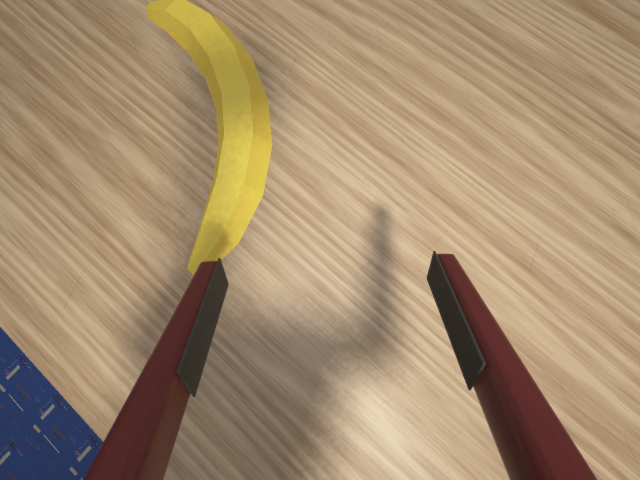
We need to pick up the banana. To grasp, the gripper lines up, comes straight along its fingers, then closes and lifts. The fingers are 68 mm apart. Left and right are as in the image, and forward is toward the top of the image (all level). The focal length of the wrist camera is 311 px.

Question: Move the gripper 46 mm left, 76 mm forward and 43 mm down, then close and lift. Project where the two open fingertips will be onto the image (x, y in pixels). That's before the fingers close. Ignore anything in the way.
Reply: (173, 133) and (303, 128)

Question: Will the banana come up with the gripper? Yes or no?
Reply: Yes

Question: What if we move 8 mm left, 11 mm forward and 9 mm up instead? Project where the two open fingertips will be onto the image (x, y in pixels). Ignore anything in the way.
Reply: (193, 233) and (410, 226)

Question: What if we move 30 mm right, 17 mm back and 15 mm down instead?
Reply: (316, 320) and (503, 314)

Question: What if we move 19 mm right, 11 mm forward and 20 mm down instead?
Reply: (290, 248) and (460, 243)

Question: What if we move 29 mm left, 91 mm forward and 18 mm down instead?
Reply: (186, 72) and (337, 65)
